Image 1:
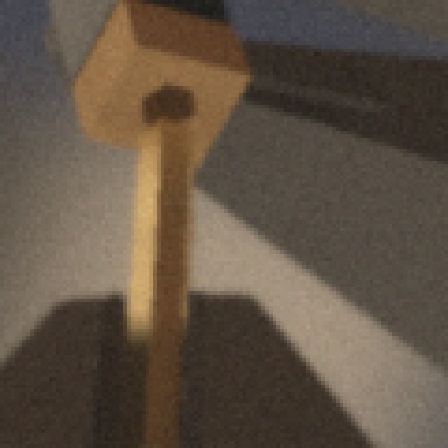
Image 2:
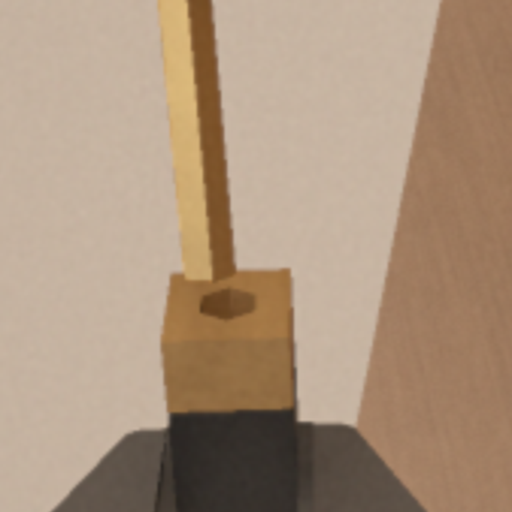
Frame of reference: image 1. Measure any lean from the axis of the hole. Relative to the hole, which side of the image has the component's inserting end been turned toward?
Right
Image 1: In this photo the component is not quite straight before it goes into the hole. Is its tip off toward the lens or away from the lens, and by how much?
Away from the lens, 7°
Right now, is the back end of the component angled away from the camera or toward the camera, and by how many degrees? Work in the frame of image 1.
Toward the camera, 7 degrees
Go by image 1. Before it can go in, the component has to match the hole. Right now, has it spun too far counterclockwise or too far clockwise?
counterclockwise
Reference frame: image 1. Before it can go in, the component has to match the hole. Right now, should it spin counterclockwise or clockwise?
clockwise
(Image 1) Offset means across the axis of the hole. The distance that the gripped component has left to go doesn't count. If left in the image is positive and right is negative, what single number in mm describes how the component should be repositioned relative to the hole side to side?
-0.7 mm
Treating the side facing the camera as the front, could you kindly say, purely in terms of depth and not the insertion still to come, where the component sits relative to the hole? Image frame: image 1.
Behind it
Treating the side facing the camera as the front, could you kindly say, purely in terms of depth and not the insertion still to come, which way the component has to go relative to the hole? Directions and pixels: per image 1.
Toward the front
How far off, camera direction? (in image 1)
0.8 mm too far from the camera.
